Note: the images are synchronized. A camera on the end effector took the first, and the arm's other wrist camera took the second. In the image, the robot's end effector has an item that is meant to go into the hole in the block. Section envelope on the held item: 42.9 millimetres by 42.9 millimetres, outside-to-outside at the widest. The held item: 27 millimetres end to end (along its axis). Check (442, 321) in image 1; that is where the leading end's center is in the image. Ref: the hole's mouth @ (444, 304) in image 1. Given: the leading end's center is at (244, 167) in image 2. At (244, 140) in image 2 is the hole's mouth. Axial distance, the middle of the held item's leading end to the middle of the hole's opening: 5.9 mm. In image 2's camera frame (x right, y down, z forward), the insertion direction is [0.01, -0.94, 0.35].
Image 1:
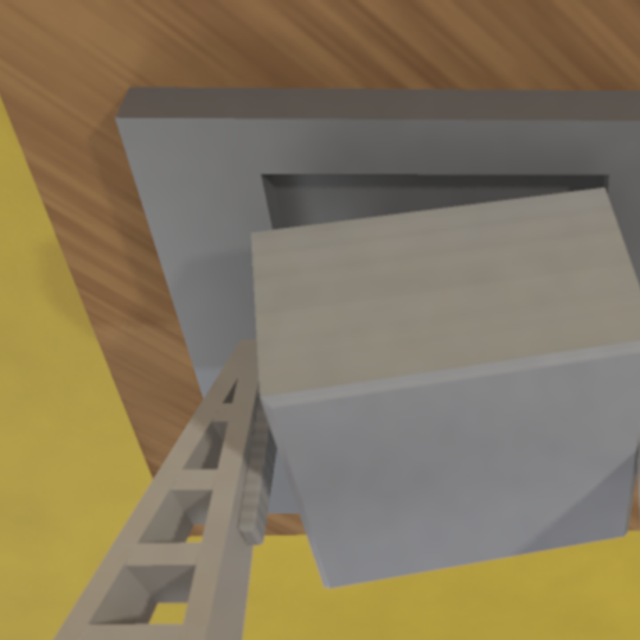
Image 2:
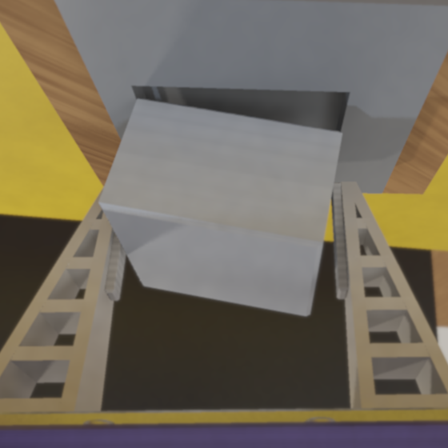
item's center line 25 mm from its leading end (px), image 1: (471, 471)
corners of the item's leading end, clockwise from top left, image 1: (260, 232), (595, 189), (581, 389), (315, 431)
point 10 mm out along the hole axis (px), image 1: (442, 353)
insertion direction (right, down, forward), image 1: [-0.04, -0.73, 0.68]
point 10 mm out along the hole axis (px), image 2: (243, 179)
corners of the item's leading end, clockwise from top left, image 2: (143, 98), (338, 131), (323, 220), (172, 194)
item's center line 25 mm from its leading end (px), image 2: (219, 262)
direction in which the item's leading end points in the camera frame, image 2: [0.18, -0.87, 0.45]
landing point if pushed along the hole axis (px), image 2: (245, 144)
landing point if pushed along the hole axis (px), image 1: (444, 293)
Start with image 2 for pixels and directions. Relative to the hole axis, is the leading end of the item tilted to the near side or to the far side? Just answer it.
far side
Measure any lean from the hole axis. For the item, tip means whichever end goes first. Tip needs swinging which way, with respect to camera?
Toward the camera.
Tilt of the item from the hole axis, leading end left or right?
right
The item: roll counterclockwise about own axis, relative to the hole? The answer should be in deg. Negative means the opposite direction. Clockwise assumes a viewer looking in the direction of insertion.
1
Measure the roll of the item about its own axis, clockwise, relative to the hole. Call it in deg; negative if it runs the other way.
-1
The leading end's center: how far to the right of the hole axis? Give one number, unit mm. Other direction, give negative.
0.1
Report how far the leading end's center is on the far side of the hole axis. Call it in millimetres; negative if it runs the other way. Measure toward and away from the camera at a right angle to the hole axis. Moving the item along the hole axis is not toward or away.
2.2
